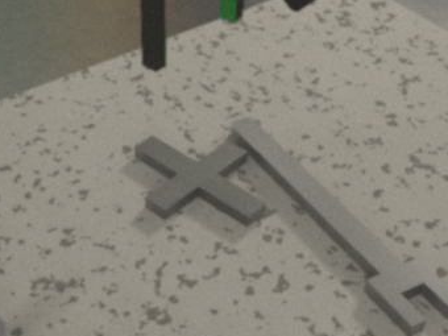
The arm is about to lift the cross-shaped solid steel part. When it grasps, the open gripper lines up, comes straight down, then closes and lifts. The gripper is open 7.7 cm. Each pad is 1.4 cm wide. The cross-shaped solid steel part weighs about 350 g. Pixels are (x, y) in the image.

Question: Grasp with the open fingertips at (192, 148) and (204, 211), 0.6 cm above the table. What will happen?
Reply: It's held firmly, and lifts cleanly.
